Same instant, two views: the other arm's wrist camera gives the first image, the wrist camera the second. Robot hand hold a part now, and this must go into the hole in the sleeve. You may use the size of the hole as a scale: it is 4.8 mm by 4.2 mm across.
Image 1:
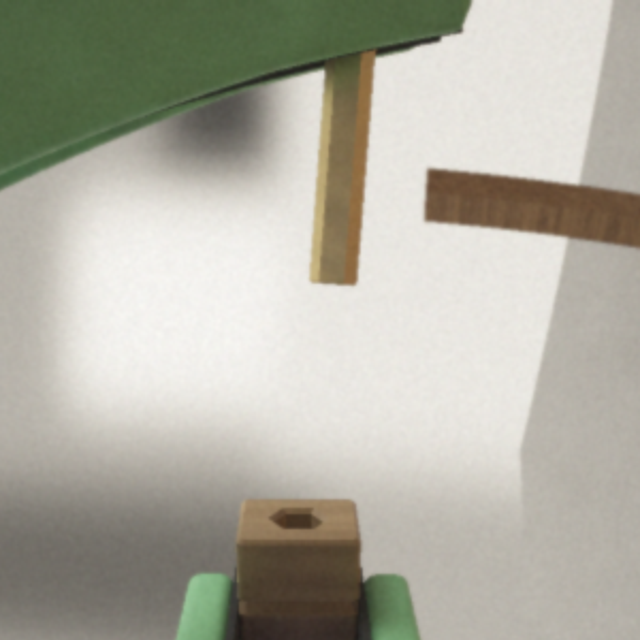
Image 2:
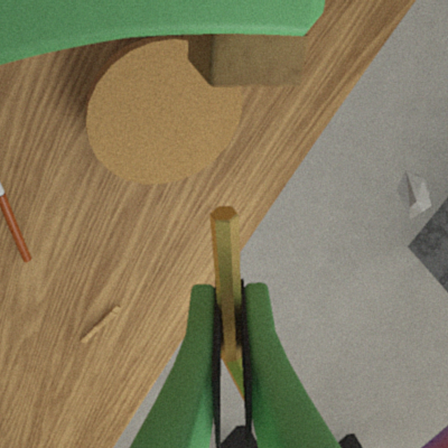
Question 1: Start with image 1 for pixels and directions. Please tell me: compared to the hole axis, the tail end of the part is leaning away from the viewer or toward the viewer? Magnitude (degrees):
Away, 8°

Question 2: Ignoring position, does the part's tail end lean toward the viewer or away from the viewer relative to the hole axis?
Away

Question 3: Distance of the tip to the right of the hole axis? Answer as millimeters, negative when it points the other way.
2.9

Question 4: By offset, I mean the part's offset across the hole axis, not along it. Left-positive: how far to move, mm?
2.9 mm

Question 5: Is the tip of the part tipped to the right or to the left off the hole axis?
Left

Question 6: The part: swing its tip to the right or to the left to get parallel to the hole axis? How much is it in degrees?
Right, 4°

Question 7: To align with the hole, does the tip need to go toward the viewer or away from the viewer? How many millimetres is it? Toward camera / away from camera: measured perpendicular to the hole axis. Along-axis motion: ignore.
Toward, 0.3 mm

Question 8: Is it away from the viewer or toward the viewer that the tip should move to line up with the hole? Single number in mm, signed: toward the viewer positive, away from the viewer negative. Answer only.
0.3
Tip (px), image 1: [332, 284]
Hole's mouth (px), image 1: [298, 517]
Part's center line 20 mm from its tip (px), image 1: [349, 63]
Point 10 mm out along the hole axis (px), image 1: [298, 416]
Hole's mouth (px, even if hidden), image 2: [241, 72]
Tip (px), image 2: [224, 212]
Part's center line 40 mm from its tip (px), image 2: [232, 362]
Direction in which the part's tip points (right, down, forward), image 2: [-0.03, -0.58, -0.81]
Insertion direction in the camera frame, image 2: [0.08, -0.66, -0.74]
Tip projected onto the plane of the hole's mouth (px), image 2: [236, 65]
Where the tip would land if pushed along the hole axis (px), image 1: [329, 516]

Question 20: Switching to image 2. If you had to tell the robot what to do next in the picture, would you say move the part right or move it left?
I'd say move it right.

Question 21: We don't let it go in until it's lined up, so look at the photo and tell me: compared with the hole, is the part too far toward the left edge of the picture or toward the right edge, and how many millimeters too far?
Toward the left edge, 0.7 mm

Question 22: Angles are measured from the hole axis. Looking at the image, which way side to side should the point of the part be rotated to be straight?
Right

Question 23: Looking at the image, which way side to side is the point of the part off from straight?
Left
